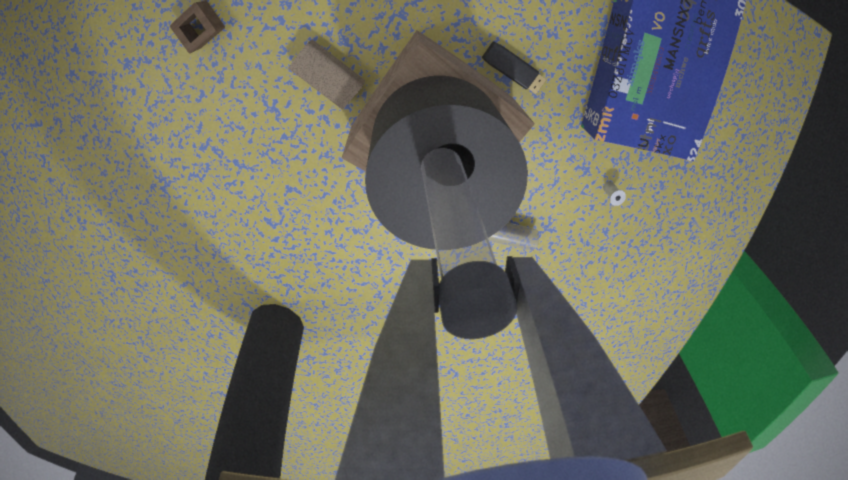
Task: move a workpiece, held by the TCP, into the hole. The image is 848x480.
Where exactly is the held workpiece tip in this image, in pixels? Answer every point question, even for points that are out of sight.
(441, 165)

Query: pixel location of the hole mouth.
(451, 165)

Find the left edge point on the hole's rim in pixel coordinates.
(428, 170)

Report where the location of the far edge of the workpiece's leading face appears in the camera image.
(444, 180)

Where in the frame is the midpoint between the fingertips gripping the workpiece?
(471, 270)

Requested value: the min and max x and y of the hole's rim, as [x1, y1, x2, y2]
[427, 143, 475, 186]

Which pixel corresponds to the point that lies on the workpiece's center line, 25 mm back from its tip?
(448, 191)

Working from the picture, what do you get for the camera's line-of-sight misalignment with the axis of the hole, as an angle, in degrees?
26

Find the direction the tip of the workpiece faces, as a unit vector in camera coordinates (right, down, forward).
[-0.09, -0.61, 0.78]

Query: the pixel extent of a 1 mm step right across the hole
2.0

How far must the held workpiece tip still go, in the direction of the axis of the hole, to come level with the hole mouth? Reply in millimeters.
0.7 mm

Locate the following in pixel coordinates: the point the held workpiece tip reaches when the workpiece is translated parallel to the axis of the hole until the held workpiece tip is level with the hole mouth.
(441, 164)

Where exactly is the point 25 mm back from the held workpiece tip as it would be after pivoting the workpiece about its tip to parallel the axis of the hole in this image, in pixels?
(445, 189)

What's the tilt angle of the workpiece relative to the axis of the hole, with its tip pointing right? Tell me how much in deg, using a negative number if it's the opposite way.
-2

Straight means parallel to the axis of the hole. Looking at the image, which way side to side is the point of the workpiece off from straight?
Left

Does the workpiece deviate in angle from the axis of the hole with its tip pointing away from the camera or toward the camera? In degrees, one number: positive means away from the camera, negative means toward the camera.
-3

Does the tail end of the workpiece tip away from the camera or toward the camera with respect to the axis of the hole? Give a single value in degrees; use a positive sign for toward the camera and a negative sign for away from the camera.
-3

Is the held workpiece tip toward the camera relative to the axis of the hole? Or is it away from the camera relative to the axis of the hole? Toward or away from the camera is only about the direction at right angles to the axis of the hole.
toward

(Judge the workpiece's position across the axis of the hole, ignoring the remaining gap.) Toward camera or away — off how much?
1.5 mm toward the camera.
